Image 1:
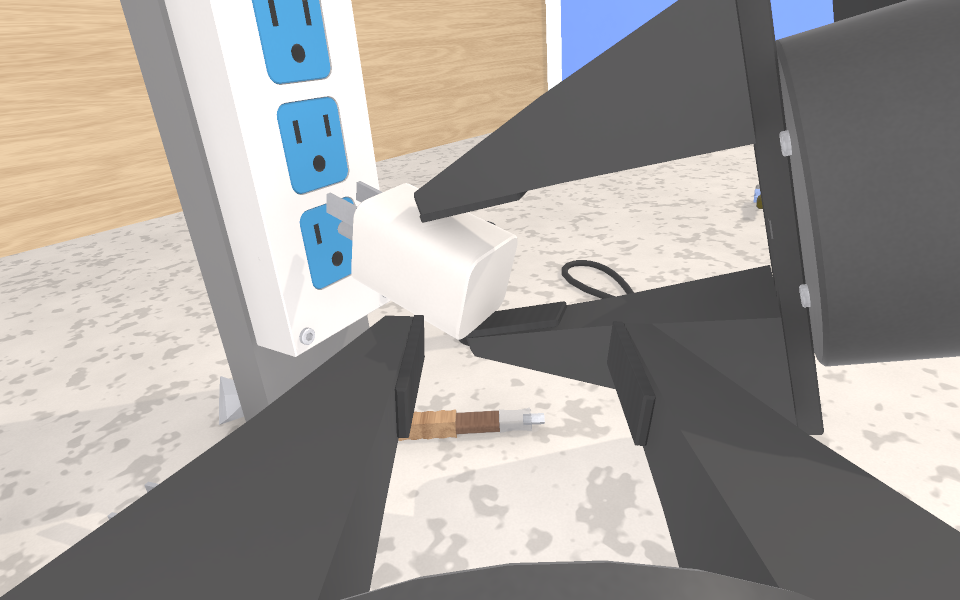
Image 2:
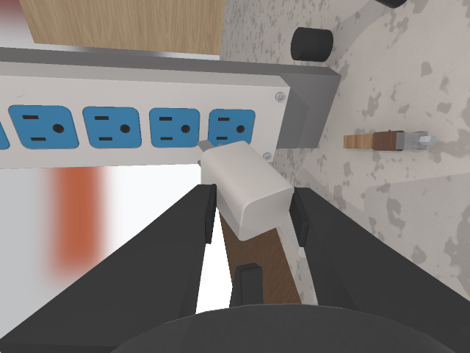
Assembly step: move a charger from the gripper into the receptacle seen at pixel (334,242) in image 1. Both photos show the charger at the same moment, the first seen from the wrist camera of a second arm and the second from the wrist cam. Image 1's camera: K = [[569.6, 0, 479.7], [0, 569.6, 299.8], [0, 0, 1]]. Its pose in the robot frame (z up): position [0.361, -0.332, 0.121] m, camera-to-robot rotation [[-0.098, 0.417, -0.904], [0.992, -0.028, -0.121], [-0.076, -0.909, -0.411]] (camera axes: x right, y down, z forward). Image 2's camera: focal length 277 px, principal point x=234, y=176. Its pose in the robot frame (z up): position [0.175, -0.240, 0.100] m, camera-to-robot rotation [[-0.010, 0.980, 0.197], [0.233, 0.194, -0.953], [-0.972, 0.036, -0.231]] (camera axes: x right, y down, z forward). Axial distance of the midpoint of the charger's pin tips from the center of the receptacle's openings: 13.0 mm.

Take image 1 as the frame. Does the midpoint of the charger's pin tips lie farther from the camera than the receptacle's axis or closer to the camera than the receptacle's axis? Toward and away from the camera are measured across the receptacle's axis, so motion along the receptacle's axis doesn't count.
Closer

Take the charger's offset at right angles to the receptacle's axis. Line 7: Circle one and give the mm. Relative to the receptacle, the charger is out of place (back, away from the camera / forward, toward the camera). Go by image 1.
Forward, toward the camera, 10.7 mm

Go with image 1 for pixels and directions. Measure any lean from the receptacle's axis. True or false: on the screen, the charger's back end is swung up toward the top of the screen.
False

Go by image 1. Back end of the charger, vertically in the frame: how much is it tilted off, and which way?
17°, down

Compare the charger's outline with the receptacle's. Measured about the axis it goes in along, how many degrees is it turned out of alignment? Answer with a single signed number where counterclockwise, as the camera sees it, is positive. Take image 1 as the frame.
+3 degrees

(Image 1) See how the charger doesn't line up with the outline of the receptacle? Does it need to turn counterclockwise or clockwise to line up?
clockwise

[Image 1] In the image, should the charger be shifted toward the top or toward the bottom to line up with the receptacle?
Toward the bottom

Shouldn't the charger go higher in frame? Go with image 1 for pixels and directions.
No

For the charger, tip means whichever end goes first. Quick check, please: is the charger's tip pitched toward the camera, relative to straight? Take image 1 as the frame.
Yes

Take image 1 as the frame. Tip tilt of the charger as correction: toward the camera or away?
As correction, the tip should be tilted 7° away from the camera.
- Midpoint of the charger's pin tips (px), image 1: x=342, y=210
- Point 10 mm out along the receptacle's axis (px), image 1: x=355, y=246
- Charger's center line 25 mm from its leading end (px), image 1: x=403, y=242
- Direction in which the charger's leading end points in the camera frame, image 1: [-0.82, -0.45, 0.36]
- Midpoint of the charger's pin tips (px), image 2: x=210, y=149
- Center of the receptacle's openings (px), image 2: x=231, y=129
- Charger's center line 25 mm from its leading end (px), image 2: x=231, y=174
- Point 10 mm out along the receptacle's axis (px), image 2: x=234, y=137
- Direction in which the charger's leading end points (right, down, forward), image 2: [-0.50, -0.58, 0.64]
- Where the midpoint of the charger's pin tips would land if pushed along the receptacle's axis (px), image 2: x=207, y=137
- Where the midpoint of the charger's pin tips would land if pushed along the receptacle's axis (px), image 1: x=313, y=207

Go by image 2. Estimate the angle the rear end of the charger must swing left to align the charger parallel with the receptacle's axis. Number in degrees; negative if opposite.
17

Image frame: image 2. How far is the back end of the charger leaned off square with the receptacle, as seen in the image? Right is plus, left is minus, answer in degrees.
17°

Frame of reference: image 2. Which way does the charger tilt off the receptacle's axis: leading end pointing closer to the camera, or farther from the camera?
Closer

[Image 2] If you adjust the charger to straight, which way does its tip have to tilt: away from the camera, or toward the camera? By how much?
Away from the camera, 7 degrees
